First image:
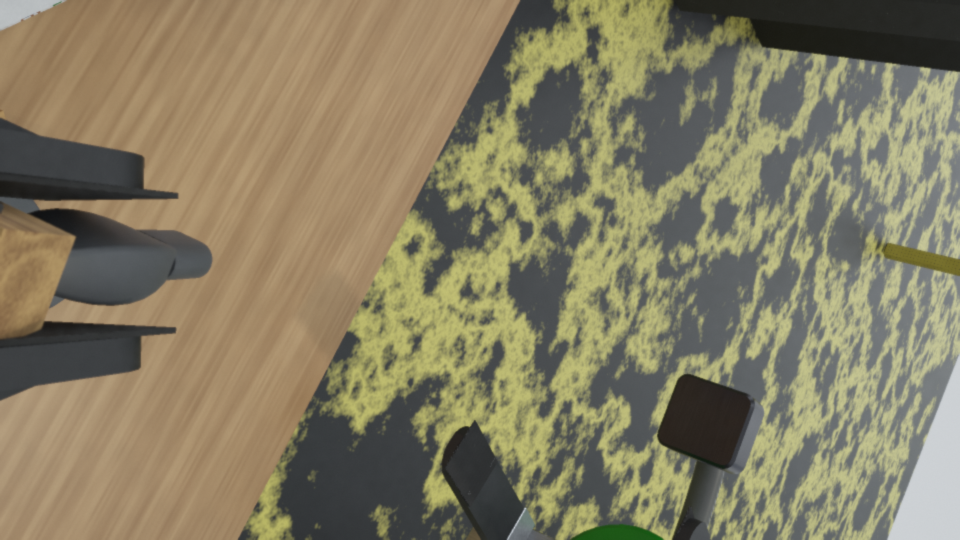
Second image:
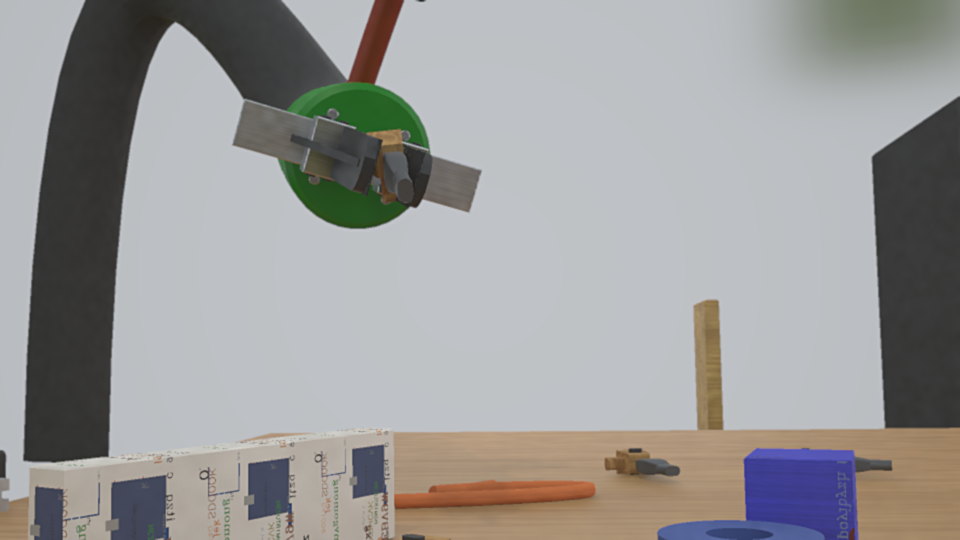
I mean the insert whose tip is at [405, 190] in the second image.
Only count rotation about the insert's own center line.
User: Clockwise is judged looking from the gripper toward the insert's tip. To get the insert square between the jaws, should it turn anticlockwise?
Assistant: Yes
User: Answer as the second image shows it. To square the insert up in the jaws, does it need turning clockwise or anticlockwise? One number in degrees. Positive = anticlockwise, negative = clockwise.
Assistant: -22.7
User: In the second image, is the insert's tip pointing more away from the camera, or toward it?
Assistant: Toward
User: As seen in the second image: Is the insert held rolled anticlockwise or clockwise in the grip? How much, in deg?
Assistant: Anticlockwise, 22.7°
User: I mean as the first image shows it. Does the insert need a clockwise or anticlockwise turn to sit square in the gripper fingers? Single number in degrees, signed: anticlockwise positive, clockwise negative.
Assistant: 22.7
